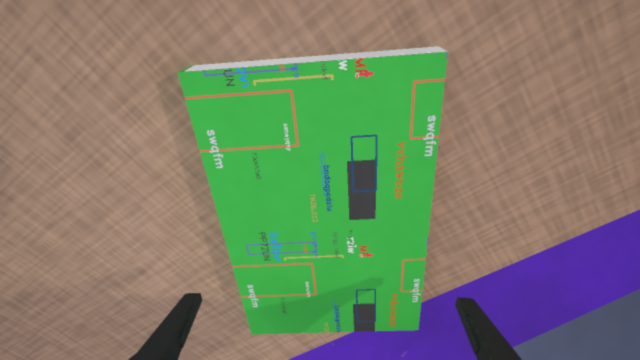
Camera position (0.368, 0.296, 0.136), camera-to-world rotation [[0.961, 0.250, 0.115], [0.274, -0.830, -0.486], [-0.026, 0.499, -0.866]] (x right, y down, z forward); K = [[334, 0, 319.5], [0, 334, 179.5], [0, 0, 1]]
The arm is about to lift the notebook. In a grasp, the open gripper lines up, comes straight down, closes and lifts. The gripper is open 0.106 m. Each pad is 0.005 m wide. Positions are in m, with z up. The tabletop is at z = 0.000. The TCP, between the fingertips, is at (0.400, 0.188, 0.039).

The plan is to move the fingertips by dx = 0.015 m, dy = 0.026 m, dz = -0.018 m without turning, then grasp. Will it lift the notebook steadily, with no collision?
No.

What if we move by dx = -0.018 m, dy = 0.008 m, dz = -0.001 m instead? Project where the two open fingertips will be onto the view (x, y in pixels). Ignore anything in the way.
(160, 271) and (423, 275)

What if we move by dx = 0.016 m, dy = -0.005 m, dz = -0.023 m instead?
(248, 272) and (464, 276)

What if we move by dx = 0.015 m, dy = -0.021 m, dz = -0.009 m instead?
(235, 316) and (457, 320)
